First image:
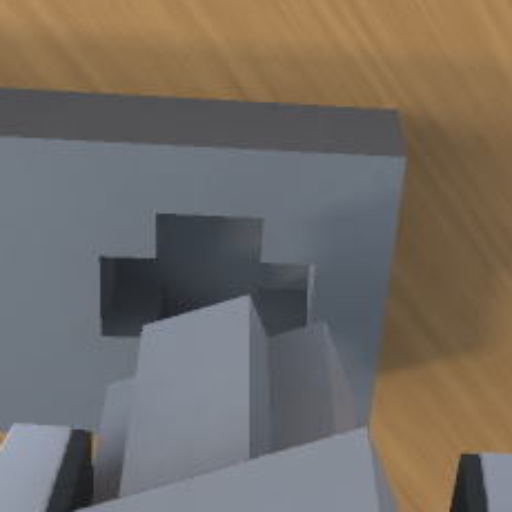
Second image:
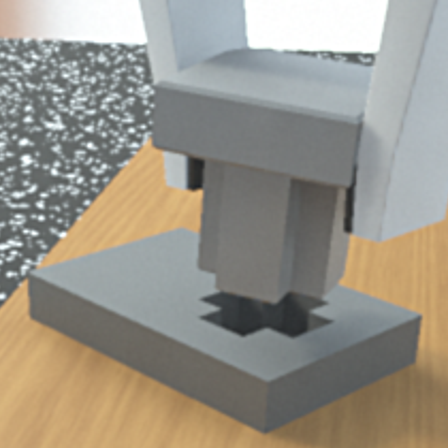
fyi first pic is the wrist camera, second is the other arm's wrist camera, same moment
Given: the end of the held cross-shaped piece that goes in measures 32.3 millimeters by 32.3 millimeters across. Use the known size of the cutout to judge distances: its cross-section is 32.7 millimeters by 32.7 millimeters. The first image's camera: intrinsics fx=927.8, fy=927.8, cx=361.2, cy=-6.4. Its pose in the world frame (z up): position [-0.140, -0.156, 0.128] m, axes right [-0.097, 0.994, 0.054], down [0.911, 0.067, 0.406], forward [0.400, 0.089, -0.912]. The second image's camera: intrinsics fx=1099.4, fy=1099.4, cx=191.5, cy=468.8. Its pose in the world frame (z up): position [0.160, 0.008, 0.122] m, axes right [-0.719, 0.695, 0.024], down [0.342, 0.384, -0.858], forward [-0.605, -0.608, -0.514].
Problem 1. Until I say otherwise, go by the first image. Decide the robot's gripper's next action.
Swing the held cross-shaped piece's tail end 3 degrees to the left, pivoting on its leading end. Twist it 21 degrees clockwise, as seen from its tail end. Shift the held cross-shaped piece 5 mm to the left and 4 mm nearer to the camera. Then push it straight in.
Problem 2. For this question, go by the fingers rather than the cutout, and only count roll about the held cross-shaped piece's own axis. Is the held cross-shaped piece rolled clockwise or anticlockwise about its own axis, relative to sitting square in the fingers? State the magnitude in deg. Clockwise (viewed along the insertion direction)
anticlockwise, 21 degrees
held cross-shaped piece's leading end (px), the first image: (233, 386)
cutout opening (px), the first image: (206, 301)
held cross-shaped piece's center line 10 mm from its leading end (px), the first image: (232, 443)
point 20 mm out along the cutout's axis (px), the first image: (192, 404)
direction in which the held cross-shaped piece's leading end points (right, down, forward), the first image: [-0.11, -0.41, 0.91]
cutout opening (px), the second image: (265, 310)
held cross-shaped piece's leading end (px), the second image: (270, 274)
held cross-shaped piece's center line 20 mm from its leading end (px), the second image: (279, 194)
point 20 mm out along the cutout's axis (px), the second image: (269, 234)
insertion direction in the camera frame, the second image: [-0.02, 0.86, 0.51]
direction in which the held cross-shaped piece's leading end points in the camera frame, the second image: [-0.06, 0.83, 0.55]
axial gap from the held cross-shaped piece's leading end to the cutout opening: 12 mm
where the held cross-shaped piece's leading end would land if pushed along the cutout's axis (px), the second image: (267, 321)
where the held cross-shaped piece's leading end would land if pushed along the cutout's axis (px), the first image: (238, 325)
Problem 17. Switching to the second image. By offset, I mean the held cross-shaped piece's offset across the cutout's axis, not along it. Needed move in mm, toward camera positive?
-7 mm
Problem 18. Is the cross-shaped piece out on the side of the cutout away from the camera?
No
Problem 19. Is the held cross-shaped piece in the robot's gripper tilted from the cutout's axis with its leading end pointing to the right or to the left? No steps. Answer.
left
